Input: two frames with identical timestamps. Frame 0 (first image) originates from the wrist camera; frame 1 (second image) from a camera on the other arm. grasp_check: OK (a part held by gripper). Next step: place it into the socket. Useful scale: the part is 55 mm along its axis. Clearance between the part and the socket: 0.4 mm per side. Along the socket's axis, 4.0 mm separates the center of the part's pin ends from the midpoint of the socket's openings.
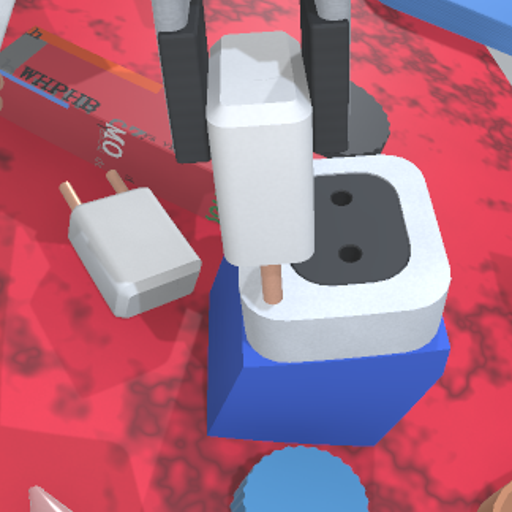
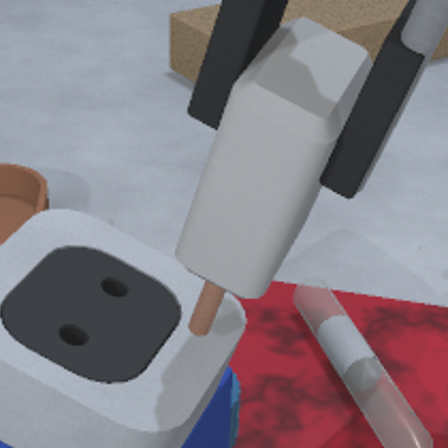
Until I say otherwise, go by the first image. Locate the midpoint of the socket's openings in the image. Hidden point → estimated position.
x=345, y=224
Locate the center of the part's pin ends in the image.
x=270, y=268
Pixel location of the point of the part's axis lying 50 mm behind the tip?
x=257, y=86
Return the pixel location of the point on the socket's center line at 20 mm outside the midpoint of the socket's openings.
x=347, y=168
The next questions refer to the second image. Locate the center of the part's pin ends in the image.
x=214, y=302
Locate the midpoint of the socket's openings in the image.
x=94, y=310
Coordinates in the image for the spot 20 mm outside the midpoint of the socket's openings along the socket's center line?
x=121, y=228
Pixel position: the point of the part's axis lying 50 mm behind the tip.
x=303, y=90
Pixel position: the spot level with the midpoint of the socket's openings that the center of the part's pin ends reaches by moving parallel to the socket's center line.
x=208, y=317
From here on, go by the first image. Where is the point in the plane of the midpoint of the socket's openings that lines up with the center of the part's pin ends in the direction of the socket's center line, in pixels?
x=271, y=278
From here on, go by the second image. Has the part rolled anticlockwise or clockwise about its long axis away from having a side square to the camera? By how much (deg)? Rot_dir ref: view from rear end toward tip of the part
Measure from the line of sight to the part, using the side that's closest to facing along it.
clockwise, 6°
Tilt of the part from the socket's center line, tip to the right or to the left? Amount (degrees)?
right, 1°
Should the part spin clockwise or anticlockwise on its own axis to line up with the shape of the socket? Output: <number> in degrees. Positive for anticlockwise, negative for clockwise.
-1
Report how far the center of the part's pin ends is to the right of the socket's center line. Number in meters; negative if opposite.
0.022
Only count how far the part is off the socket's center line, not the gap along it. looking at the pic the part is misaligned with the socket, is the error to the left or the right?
to the right
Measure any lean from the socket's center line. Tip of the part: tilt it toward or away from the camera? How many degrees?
Toward, 5°
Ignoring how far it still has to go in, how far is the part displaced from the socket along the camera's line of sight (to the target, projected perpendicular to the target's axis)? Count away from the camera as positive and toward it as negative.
+12 mm
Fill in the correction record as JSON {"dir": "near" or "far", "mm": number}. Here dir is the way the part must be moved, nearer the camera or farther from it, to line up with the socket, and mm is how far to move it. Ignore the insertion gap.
{"dir": "near", "mm": 12}
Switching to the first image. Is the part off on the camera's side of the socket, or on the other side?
the camera's side
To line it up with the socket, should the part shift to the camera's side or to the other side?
the other side
